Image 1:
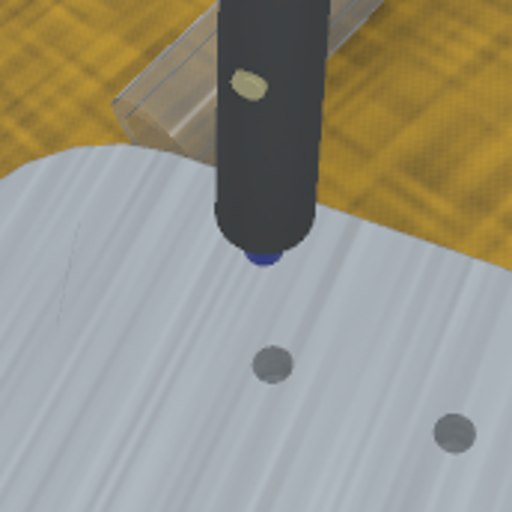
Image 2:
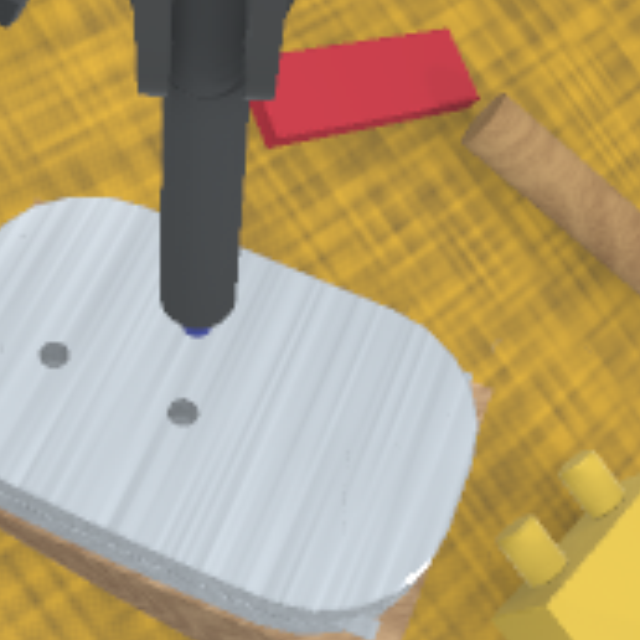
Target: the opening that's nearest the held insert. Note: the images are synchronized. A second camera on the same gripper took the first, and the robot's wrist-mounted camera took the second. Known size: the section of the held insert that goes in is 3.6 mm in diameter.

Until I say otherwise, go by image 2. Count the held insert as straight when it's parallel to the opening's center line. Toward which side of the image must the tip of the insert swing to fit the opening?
Left

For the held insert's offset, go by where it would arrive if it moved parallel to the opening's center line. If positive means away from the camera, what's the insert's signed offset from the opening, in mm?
+1.2 mm

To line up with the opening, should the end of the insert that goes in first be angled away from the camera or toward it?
away
